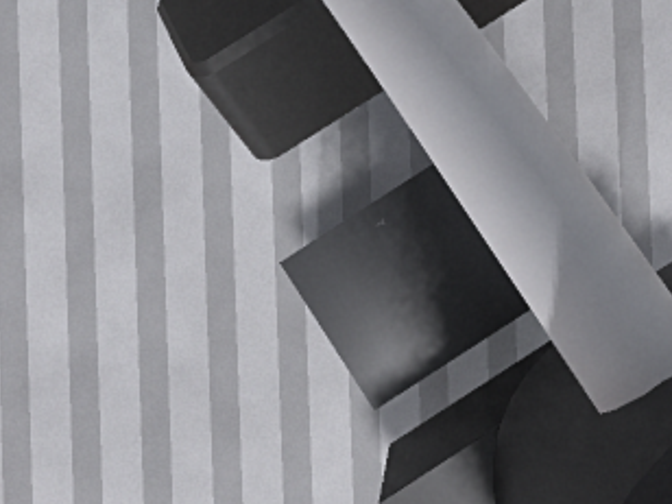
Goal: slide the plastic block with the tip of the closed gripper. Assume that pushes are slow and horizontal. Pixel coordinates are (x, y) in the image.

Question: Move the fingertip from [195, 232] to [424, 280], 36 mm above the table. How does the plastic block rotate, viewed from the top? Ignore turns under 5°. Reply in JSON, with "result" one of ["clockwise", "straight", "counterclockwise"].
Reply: {"result": "counterclockwise"}
